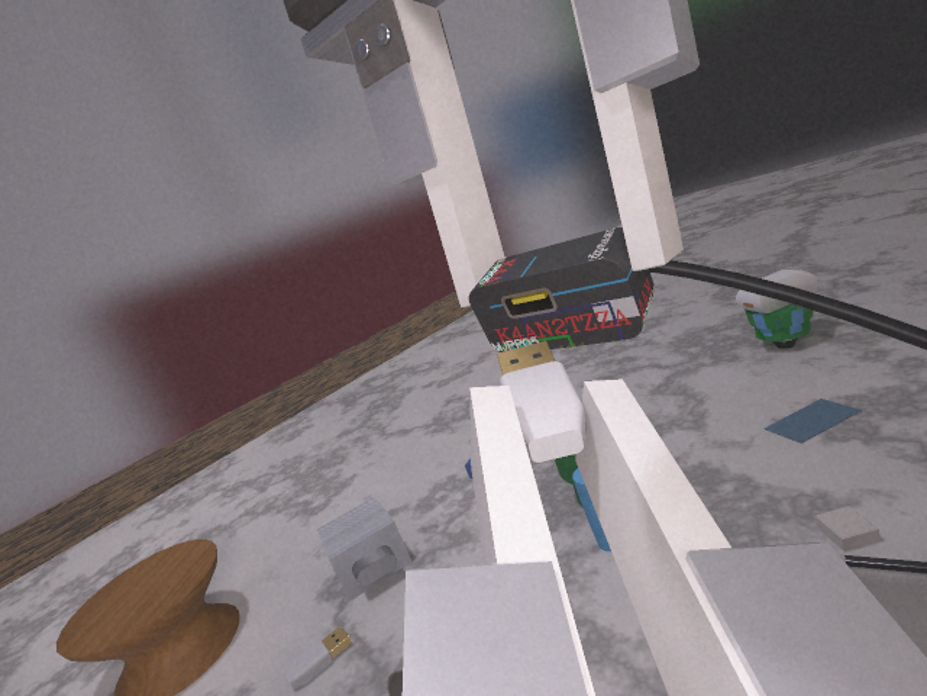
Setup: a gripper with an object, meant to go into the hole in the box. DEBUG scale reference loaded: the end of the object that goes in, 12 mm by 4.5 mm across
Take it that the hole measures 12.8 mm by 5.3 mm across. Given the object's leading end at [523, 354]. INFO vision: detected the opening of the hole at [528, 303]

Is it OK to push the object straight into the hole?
Not yet. Tilt the object's back end 23° left and 23° to the far side, pivoting on its leading end. Twist it 12° counterclockwise, as seen from its back end. Shift the object 5.6 mm left and 0.9 mm to the near side. Then push it straight in.

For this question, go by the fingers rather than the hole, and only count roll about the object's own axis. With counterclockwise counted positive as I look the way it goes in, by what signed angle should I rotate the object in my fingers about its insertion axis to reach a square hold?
-13°
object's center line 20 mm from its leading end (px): [540, 402]
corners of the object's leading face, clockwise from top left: [496, 352], [546, 340], [549, 356], [500, 368]
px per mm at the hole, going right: 3.9
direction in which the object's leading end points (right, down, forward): [-0.06, -0.48, 0.88]
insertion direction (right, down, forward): [0.45, -0.58, 0.68]
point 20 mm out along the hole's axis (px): [498, 348]

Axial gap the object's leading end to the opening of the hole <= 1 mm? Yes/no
no
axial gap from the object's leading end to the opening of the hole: 16.3 mm
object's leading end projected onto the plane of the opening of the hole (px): [545, 317]
